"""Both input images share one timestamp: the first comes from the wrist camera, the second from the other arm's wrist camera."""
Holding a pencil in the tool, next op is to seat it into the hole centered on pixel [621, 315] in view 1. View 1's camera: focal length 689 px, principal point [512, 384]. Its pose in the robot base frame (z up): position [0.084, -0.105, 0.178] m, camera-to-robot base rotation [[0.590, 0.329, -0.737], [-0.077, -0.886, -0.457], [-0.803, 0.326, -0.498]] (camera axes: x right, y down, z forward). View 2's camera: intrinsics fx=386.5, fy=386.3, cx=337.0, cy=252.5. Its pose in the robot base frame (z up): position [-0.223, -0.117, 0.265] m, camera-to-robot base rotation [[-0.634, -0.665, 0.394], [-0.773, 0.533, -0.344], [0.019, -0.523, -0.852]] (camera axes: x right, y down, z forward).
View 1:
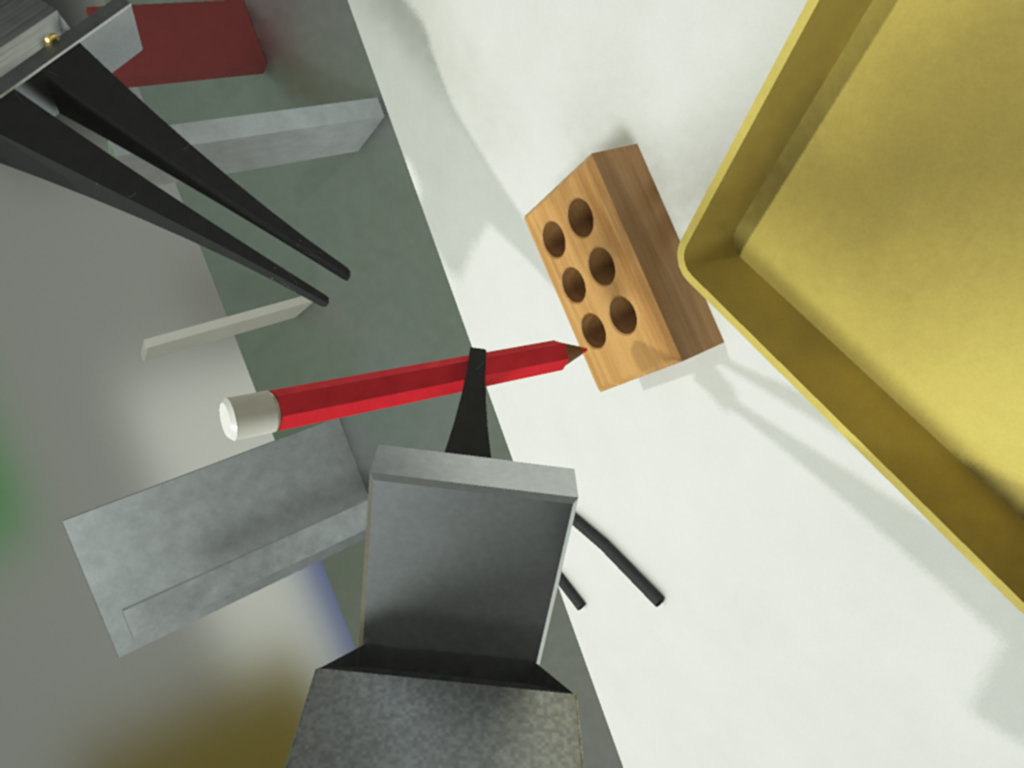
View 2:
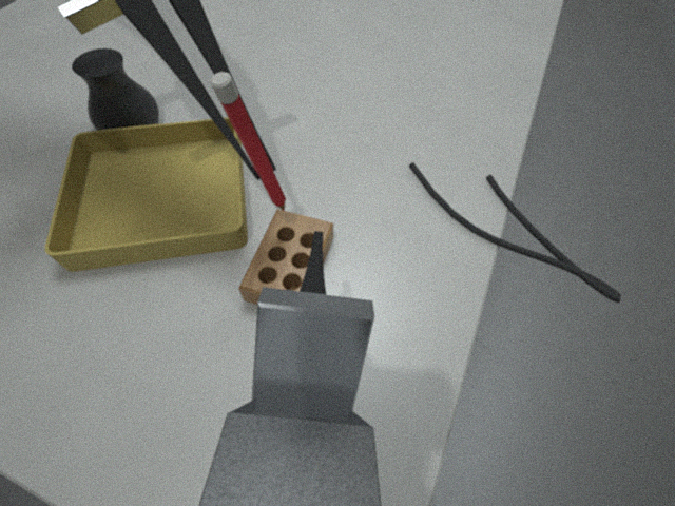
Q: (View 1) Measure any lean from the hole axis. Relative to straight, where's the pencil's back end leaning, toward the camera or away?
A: It's leaning toward the camera.

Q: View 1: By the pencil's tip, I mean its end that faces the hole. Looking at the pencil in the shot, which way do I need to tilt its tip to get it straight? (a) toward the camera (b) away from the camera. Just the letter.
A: a

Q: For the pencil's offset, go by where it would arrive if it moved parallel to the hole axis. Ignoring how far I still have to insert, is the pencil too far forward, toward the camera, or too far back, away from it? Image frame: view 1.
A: It's too far forward.
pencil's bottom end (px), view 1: [586, 349]
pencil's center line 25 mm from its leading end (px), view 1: [526, 361]
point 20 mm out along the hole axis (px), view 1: [577, 332]
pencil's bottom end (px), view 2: [284, 210]
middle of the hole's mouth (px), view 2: [285, 234]
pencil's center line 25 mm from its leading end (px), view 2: [274, 190]
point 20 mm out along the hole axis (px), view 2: [283, 218]
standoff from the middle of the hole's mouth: 20.6 mm
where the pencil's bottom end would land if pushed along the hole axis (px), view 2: [286, 227]
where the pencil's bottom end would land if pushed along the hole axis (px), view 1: [632, 331]
